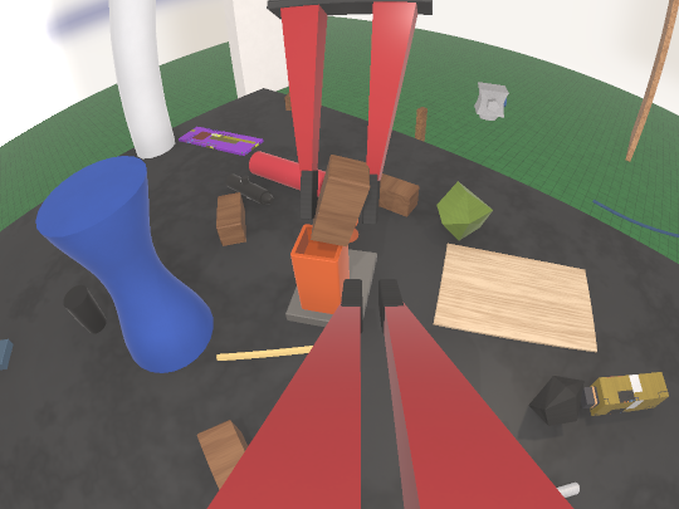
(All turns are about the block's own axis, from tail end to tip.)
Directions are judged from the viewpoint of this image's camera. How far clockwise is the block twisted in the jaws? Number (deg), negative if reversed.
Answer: -12
